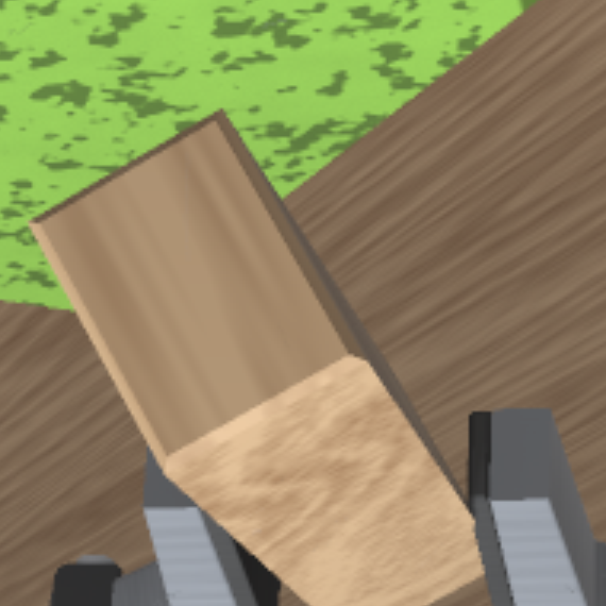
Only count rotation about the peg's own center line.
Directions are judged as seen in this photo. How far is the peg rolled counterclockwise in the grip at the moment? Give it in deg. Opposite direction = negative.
28
